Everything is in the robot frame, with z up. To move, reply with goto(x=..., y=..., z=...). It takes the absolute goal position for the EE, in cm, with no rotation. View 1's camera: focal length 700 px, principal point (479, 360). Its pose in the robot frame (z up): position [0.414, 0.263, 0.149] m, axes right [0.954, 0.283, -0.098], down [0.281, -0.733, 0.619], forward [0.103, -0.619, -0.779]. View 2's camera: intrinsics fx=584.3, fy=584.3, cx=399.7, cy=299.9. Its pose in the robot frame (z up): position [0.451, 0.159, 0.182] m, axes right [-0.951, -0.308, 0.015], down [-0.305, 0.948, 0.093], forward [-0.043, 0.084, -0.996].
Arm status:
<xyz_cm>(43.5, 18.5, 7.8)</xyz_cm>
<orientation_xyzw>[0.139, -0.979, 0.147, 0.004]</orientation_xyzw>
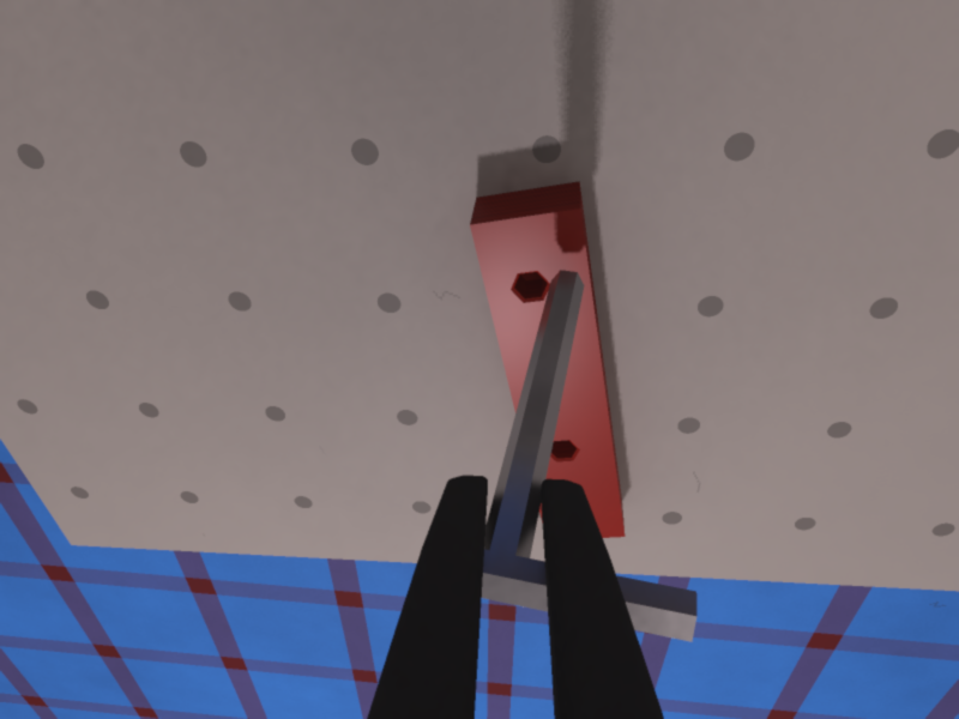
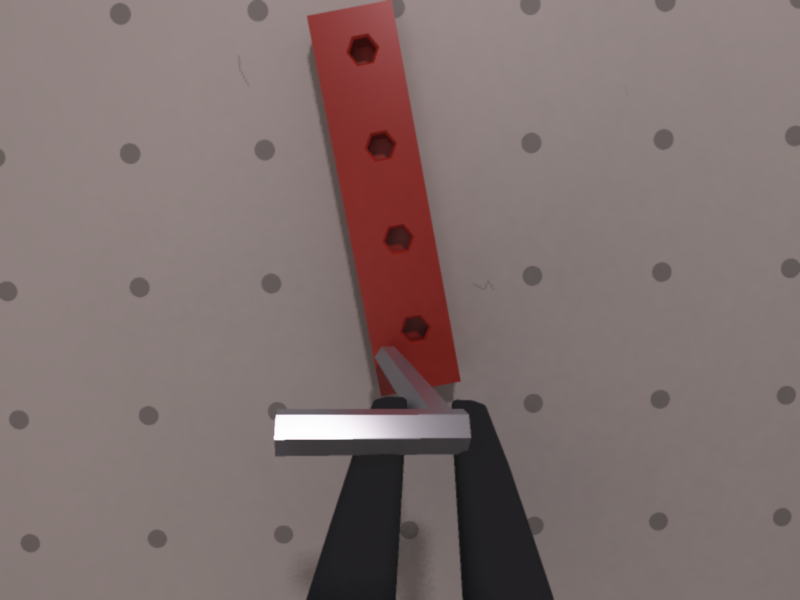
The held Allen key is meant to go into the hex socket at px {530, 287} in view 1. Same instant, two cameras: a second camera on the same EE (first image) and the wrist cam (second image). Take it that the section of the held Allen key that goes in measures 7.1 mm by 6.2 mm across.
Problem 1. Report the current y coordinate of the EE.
18.5 cm
